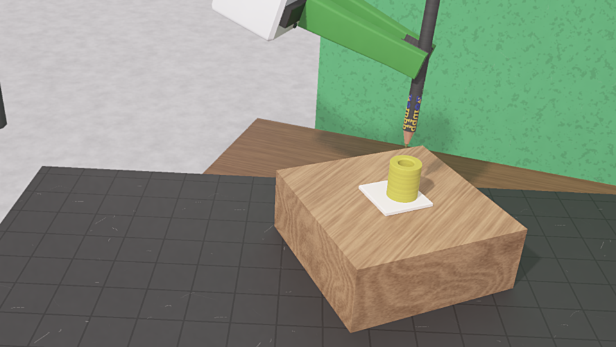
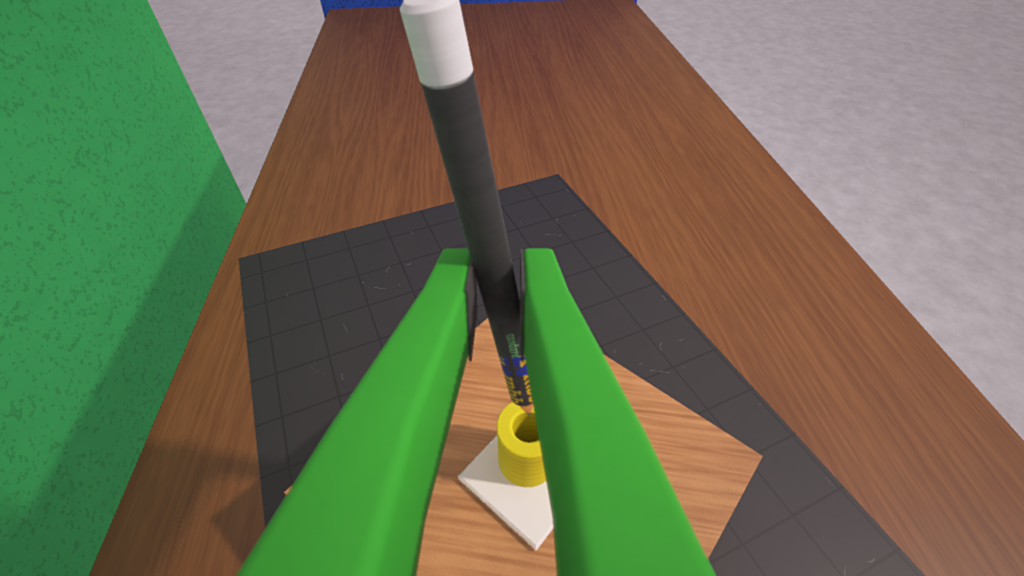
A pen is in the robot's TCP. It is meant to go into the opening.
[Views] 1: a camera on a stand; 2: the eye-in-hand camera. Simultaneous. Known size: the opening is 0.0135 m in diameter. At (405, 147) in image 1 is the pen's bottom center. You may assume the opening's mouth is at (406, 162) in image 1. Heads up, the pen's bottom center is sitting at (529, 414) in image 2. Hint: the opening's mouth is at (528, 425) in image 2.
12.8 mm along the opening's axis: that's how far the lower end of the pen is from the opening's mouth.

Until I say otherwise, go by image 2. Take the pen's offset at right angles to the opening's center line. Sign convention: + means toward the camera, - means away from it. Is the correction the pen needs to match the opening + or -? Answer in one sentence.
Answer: The correction is -.
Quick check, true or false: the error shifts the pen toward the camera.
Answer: True
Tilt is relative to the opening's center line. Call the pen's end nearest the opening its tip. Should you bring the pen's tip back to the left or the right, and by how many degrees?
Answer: The left, 8°
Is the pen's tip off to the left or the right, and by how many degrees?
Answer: The right, 8°
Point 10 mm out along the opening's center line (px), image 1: (407, 151)
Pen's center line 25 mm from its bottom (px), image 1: (411, 117)
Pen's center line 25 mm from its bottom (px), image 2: (520, 378)
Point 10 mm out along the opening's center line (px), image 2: (529, 413)
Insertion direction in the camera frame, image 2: [0.00, 0.69, 0.73]
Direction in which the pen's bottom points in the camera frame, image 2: [0.15, 0.69, 0.71]
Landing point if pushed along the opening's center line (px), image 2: (528, 430)
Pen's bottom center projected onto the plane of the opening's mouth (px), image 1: (403, 161)
